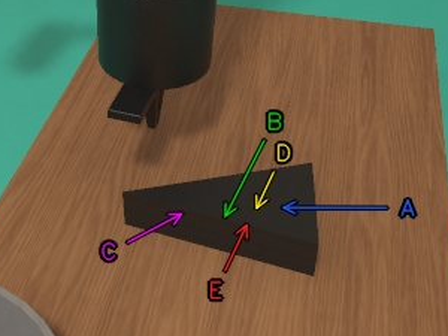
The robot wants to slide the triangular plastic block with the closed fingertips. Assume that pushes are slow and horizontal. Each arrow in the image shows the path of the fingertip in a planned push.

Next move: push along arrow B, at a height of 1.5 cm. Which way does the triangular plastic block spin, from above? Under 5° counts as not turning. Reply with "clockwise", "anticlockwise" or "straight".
anticlockwise

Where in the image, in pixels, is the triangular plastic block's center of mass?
(250, 214)

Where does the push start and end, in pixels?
From (264, 140) to (225, 216)
